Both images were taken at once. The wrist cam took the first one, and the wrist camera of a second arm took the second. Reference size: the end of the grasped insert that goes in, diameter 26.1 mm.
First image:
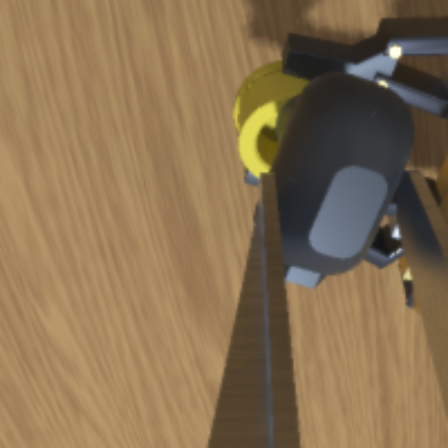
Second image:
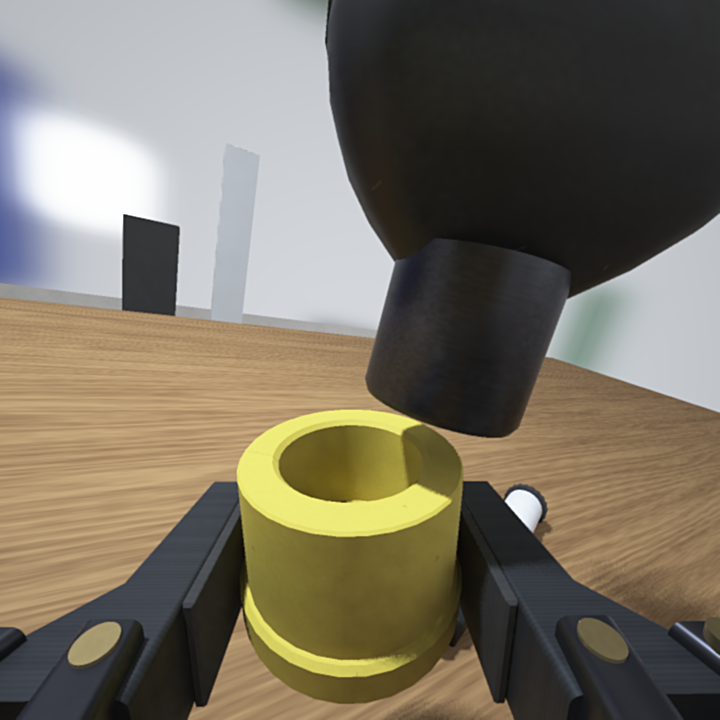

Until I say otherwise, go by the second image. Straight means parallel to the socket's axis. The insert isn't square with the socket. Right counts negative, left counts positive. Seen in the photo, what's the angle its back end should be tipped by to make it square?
13.3°
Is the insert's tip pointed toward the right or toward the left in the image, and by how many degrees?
Toward the left, 13.3°
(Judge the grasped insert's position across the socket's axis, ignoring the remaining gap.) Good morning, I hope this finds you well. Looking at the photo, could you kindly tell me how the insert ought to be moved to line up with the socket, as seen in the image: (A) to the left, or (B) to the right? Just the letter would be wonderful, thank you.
A
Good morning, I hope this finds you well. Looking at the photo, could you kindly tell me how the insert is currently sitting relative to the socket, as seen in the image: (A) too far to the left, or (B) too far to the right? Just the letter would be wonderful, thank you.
B
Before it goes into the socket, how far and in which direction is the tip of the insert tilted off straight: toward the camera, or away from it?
5.0° toward the camera
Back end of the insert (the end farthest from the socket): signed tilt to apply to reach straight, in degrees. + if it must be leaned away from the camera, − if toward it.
-5.0°
